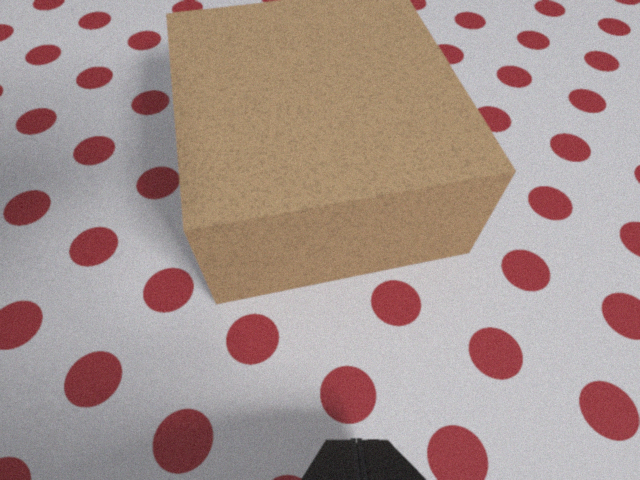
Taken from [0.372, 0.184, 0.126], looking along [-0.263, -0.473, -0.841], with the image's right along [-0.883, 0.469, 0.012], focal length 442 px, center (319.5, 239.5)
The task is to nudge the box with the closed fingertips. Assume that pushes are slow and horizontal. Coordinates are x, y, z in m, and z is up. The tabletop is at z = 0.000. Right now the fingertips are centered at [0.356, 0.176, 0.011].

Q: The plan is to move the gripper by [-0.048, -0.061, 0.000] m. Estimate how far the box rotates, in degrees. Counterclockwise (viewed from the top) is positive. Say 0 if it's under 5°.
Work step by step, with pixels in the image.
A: The push goes from [355, 447] to [386, 197].
In the image, it goes mostly up.
The center of mass is at [316, 132]. Projected to the push's height, it's at [316, 153].
The push's line passes right of the center of mass.
Pushing up, right of the center of mass, turns it counterclockwise.
Answer: 13

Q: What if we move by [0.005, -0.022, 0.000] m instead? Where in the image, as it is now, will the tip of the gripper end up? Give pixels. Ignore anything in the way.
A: [294, 376]
